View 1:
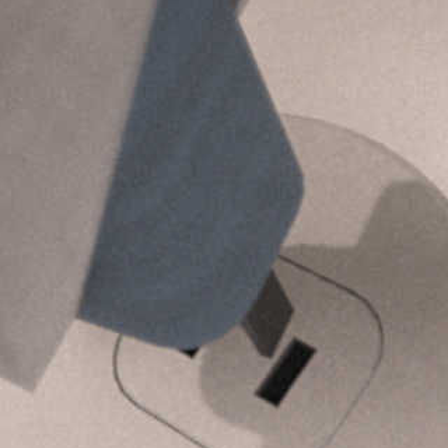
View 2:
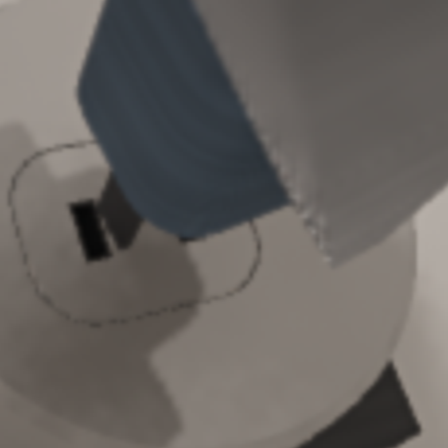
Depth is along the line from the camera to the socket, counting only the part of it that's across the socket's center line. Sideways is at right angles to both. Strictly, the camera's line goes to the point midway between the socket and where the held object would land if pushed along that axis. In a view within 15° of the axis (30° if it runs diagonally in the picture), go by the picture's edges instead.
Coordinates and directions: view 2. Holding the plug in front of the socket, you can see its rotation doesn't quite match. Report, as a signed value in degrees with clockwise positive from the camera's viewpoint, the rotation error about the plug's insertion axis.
-10 degrees
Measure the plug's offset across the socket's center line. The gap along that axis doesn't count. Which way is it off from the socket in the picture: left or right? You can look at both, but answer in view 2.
Right
